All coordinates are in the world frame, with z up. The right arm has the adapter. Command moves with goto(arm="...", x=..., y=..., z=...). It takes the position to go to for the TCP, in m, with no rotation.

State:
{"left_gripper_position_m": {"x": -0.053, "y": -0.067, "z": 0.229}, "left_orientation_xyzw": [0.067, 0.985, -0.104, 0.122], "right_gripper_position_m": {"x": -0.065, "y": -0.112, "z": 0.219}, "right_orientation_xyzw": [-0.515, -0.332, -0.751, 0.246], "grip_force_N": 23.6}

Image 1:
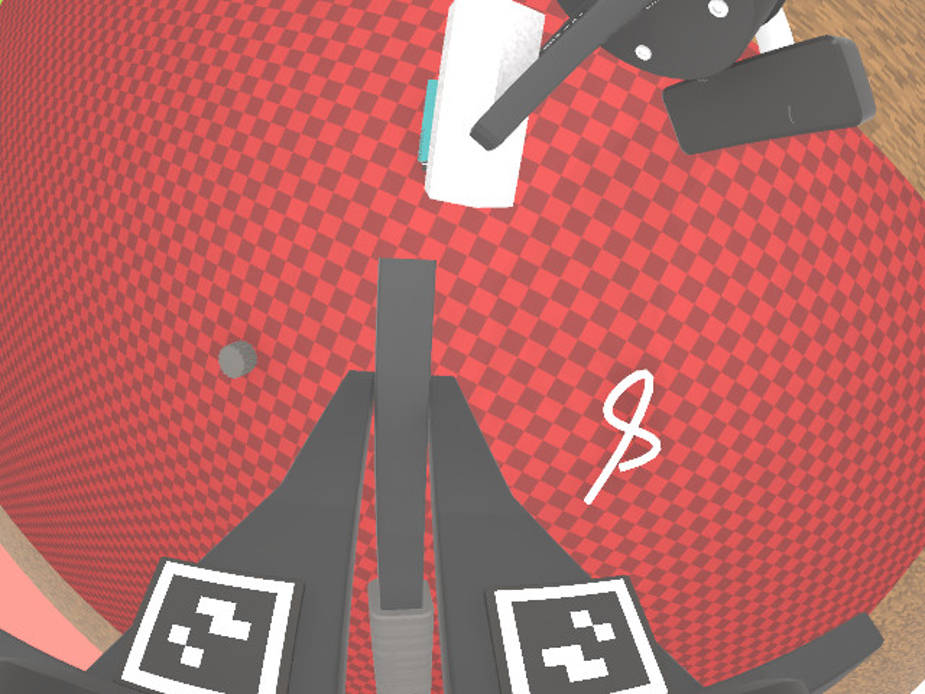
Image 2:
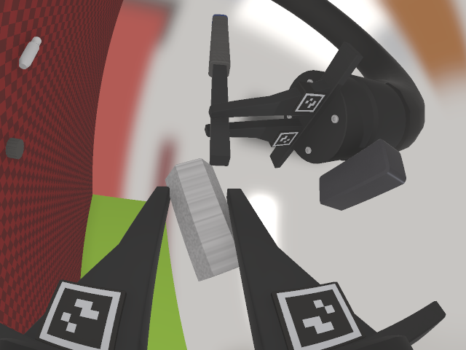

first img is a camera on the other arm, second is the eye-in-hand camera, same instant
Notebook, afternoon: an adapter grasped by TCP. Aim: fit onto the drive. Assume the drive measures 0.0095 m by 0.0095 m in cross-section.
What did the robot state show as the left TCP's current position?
{"x": -0.053, "y": -0.067, "z": 0.229}
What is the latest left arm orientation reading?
[0.067, 0.985, -0.104, 0.122]
